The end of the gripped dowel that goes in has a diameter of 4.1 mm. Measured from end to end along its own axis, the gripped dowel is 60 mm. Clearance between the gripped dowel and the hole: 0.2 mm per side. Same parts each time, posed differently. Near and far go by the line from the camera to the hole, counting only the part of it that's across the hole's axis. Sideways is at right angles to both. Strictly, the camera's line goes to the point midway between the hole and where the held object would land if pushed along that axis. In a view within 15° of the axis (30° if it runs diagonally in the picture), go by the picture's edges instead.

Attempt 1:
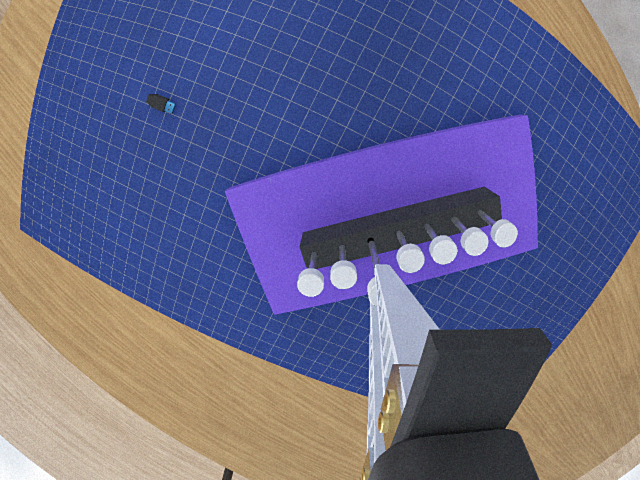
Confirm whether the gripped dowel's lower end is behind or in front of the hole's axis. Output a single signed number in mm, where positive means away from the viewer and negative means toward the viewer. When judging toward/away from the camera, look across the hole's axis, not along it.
0

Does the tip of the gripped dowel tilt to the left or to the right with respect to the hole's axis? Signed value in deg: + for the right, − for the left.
0

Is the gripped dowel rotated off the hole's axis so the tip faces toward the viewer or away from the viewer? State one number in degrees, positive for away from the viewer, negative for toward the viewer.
0

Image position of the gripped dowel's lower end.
(371, 243)

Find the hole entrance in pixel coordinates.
(370, 240)

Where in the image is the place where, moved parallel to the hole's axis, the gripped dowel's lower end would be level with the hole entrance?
(370, 240)

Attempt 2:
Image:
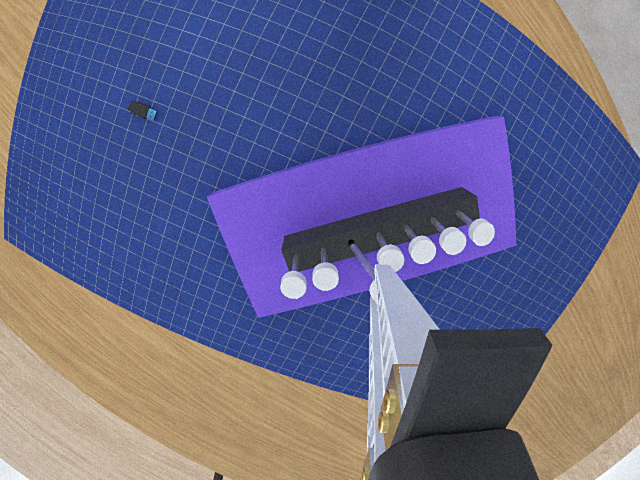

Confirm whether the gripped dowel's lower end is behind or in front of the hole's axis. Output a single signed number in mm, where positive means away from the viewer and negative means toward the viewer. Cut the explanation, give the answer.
-2

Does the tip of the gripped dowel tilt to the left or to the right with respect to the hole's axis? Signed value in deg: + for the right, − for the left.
-10

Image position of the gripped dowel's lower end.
(353, 246)

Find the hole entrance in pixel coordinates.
(351, 242)

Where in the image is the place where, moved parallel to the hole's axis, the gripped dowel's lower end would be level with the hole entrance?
(351, 240)

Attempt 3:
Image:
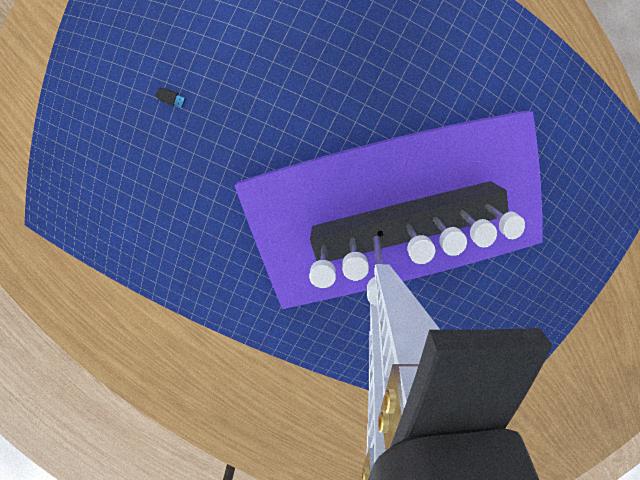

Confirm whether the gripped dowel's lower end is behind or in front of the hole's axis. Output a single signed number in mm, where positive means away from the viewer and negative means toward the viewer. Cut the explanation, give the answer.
-1

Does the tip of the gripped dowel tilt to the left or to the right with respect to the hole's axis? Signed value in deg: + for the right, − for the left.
4

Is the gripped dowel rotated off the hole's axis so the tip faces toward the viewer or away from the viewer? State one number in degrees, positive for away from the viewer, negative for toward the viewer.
-3

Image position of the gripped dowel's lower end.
(376, 238)

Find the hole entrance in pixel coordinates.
(380, 233)

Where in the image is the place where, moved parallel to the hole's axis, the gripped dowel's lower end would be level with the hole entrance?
(374, 233)

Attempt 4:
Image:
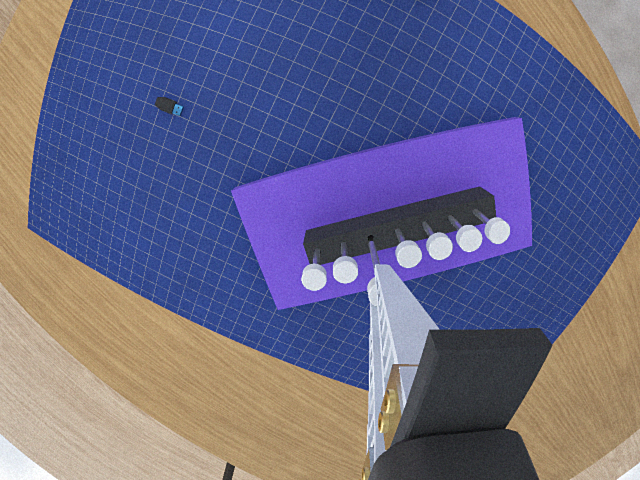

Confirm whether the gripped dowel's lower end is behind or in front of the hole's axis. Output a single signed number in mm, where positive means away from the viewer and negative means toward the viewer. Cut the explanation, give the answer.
-3

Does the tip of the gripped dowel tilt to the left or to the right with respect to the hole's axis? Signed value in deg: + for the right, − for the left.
0

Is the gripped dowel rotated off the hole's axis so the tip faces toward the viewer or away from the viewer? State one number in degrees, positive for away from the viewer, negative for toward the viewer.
0

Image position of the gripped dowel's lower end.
(371, 243)

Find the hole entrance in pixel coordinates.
(370, 238)

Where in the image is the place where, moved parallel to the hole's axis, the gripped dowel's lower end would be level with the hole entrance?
(369, 234)

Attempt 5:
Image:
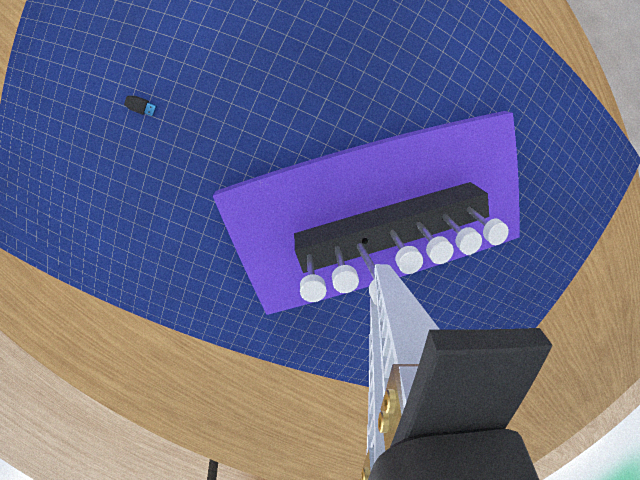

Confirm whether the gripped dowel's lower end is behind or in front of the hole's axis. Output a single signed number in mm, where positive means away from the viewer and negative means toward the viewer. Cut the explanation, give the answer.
-3

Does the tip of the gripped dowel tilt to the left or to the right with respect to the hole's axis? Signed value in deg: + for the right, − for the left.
-4

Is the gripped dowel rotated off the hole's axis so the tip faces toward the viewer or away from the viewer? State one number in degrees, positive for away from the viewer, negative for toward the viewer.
4

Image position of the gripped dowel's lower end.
(359, 246)

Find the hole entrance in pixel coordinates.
(365, 241)

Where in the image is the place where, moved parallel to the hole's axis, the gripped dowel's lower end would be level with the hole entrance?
(357, 240)

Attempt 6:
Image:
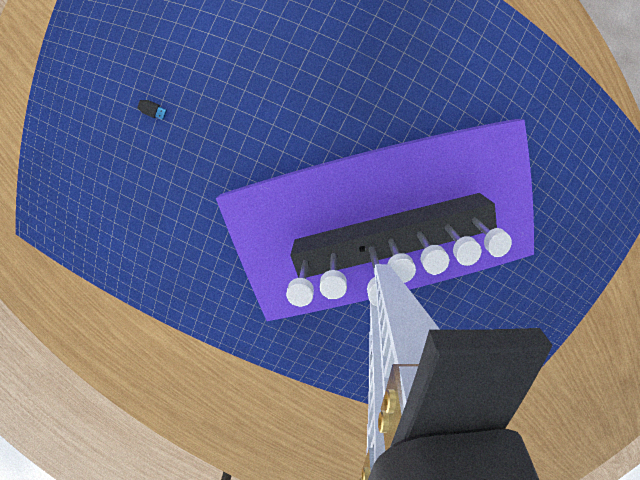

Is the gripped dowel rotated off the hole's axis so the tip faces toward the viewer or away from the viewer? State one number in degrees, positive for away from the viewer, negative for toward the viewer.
4

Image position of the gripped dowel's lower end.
(371, 249)

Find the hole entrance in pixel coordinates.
(362, 249)

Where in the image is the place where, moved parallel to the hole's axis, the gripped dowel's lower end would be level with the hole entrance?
(371, 249)

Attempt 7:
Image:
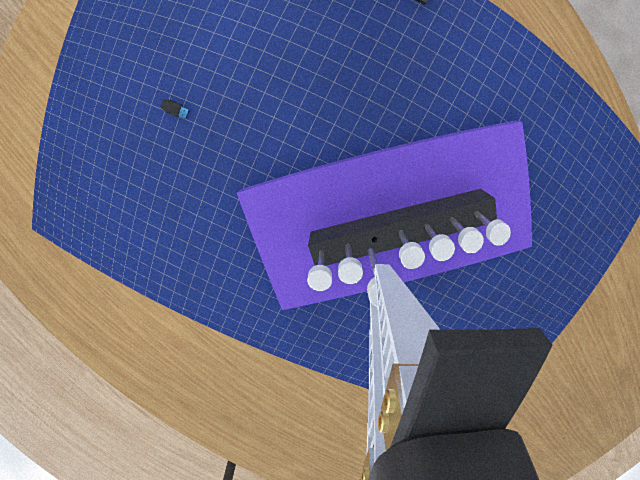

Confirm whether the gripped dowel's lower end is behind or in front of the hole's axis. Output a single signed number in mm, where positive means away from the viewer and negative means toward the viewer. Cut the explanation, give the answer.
-2

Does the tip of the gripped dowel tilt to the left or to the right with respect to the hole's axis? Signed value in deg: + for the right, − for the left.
-2

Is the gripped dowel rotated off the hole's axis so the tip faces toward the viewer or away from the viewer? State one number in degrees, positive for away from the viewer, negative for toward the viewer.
5

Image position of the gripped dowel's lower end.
(370, 251)

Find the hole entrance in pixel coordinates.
(374, 239)

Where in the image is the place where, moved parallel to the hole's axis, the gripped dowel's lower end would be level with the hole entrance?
(368, 239)

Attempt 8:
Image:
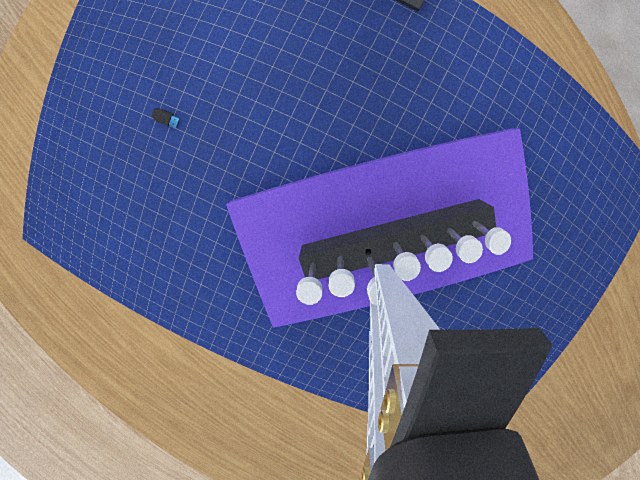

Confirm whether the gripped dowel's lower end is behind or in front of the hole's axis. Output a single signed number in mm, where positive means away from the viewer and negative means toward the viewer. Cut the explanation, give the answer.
2

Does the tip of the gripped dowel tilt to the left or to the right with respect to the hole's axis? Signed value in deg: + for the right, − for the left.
-2

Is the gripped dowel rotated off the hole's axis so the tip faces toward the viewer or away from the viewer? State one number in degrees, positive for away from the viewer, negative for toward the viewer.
6

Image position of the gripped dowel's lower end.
(370, 259)

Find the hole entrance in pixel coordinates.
(368, 252)

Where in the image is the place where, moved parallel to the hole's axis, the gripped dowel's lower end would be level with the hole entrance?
(369, 255)
